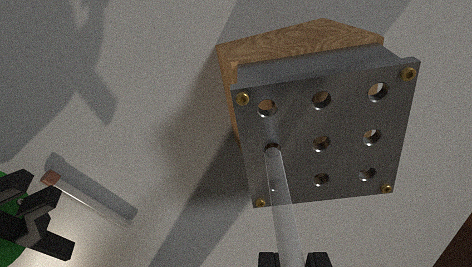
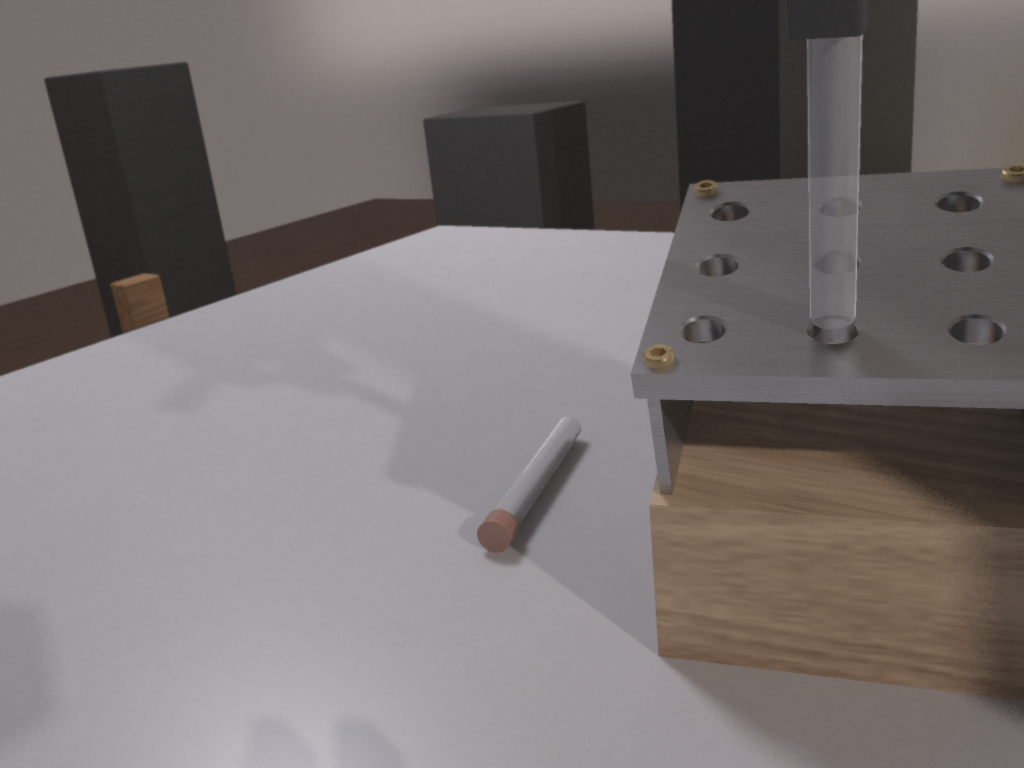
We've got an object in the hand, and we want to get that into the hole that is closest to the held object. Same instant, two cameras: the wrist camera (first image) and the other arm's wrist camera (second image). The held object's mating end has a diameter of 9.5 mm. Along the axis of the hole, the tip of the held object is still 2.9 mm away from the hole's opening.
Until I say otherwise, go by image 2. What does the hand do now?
It's lined up and straight, so guide it straight in.
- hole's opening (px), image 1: (272, 150)
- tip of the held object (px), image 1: (272, 153)
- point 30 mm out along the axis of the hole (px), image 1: (278, 187)
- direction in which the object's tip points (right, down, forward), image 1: [0.00, -0.56, 0.83]
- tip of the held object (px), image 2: (832, 318)
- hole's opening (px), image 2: (833, 329)
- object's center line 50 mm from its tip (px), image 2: (834, 99)
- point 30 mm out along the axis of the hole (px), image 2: (833, 207)
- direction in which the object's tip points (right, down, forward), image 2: [0.20, 0.79, 0.58]
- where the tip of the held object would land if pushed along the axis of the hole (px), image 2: (832, 329)
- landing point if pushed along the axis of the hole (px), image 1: (271, 150)
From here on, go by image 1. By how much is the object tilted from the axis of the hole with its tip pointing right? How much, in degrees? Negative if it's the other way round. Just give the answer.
-0.1
